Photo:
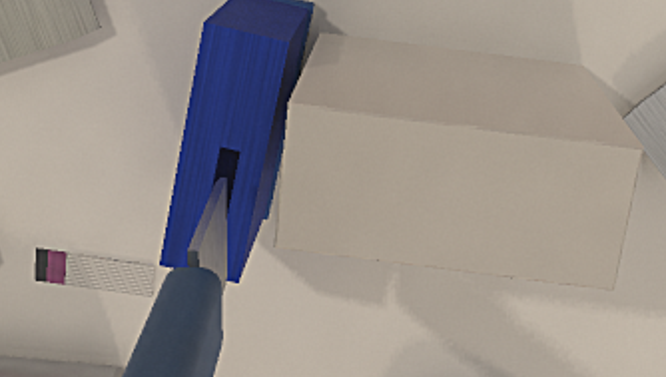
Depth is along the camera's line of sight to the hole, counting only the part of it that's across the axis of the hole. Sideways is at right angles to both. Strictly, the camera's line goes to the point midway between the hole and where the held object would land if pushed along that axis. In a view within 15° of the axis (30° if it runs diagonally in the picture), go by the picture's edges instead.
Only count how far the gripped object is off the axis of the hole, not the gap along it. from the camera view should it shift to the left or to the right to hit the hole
to the left
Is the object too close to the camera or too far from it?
Too far
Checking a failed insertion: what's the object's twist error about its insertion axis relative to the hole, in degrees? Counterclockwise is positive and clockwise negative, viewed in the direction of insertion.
12°
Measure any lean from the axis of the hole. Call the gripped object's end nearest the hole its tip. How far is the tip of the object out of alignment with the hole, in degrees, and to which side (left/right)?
2 degrees, left
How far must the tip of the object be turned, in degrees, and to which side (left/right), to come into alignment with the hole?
2 degrees, right
